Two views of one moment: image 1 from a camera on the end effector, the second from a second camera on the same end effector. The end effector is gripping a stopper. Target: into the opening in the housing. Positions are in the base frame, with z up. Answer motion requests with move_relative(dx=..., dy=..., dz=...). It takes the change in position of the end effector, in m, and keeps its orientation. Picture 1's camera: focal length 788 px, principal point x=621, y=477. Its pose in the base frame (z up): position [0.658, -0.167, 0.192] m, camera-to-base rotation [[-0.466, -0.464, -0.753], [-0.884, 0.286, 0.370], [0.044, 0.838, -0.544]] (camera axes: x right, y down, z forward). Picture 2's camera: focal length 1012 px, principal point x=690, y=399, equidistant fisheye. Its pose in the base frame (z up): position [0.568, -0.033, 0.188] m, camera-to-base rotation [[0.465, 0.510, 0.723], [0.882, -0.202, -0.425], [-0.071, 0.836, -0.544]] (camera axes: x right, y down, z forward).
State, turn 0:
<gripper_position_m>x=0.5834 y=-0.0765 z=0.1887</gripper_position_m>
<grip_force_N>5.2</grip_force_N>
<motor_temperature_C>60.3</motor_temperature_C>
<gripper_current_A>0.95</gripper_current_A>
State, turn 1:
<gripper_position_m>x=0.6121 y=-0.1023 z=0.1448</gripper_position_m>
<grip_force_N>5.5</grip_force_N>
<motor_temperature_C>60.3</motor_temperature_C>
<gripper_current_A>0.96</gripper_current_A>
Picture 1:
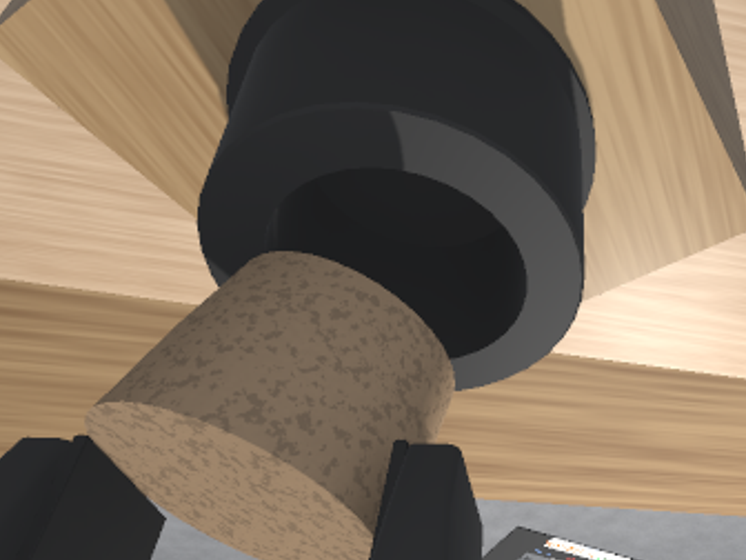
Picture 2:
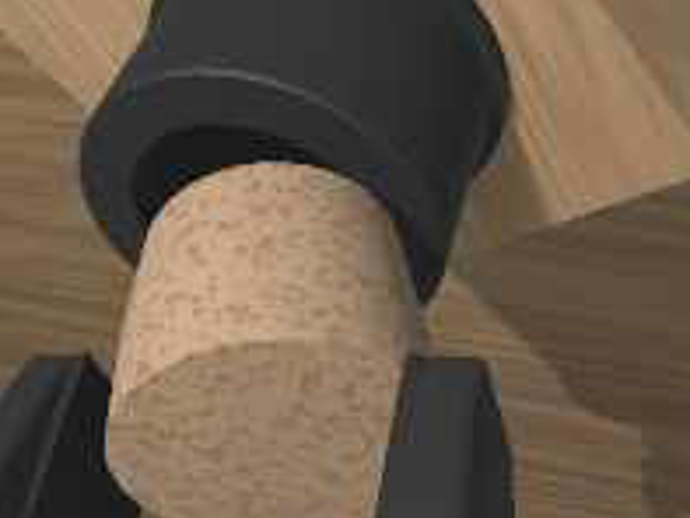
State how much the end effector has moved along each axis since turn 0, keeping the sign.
x=0.0287 y=-0.0258 z=-0.0439
